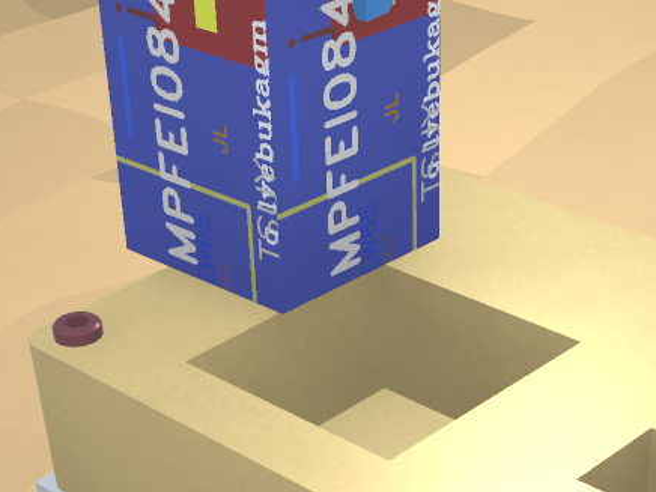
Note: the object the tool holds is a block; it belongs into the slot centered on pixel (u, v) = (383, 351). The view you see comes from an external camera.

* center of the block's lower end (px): [283, 244]
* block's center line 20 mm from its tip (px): [275, 98]
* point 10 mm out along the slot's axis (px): [379, 278]
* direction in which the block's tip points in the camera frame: [0.02, 0.81, 0.58]
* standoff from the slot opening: 2.4 mm
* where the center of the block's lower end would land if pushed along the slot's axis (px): [284, 260]
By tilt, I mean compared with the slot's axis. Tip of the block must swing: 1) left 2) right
2
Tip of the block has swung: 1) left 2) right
1
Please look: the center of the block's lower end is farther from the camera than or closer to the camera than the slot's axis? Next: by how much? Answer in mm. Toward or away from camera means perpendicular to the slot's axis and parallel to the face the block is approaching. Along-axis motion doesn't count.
26.4 mm farther
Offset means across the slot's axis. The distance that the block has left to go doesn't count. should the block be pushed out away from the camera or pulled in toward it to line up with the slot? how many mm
pulled in toward the camera, 26.4 mm
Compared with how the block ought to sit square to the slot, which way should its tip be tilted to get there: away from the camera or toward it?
Away from the camera
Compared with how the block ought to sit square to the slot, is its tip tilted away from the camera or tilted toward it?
Toward it
